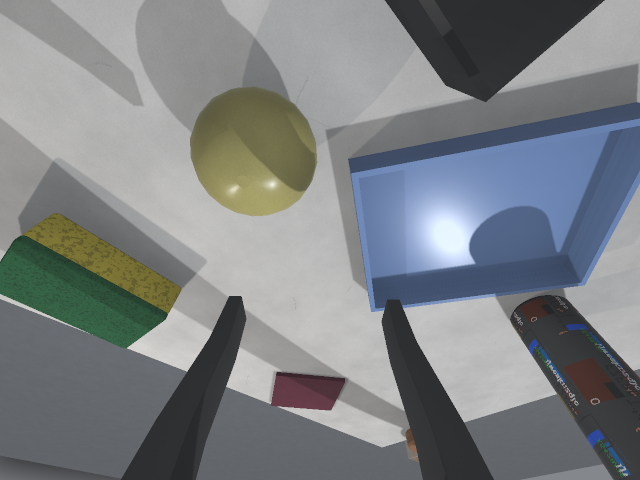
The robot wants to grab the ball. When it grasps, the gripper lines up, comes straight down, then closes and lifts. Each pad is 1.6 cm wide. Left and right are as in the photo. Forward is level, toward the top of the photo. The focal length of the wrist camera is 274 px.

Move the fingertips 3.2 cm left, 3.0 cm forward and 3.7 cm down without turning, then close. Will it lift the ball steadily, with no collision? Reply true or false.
false
